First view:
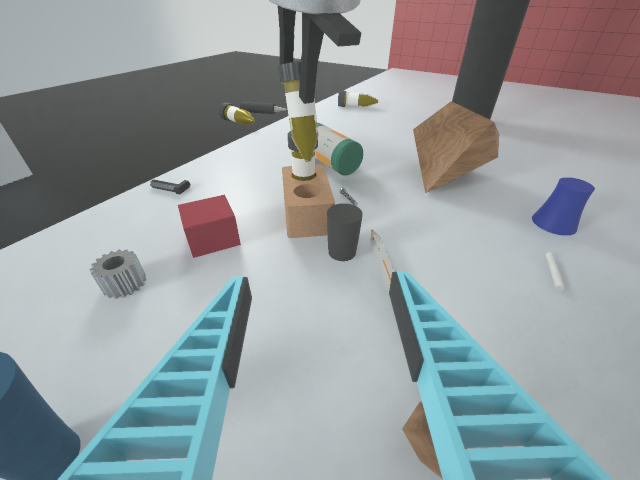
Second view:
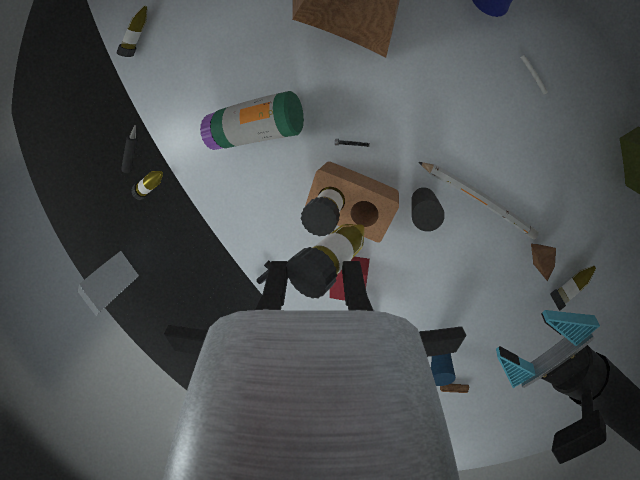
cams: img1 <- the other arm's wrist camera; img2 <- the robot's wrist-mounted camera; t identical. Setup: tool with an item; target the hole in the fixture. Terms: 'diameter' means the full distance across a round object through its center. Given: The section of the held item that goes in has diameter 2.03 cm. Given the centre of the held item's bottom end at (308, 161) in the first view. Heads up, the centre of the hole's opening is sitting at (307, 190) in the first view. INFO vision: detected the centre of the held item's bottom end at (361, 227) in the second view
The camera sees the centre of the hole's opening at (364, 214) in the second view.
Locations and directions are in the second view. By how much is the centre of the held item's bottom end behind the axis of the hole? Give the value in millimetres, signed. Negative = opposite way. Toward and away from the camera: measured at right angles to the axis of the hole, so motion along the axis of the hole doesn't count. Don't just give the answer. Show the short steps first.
The second view: tip at (361, 227), hole at (364, 214)
The first view: tip at (308, 161), hole at (307, 190)
Let g be the gap along the axis, d the offset away from the second view's camera, and s the offset to the right in the second view
s ≈ 0.5 mm
In the second view it looks 9.8 mm out along the axis: 0.42 g + 0.91 d = 9.8
In the first view it looks 22.8 mm out along the axis: 0.86 g - 0.11 d - 0.49 s = 22.8
Solving: g = 26.6 mm, d = -1.5 mm
=> -1.5
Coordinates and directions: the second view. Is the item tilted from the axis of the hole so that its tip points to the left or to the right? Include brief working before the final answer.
Tip at (361, 227)
50 mm back along its center line: (323, 262)
If it were straight, that would be at (349, 270)
The difference has a component of 27.4 px to the left
At about 1.84 px/mm, that's 27.4 / 1.84 = 14.9 mm
Its tail end leans asin(14.9 / 50) = 17° that way, so its tip points to the right
=> right
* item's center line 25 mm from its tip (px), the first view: (304, 127)
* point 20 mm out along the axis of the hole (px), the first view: (306, 168)
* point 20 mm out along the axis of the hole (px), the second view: (361, 225)
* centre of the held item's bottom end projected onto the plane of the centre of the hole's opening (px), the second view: (365, 212)
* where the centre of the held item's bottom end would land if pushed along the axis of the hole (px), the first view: (308, 190)
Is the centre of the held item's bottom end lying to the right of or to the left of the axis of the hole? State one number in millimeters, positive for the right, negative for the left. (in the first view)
1.5
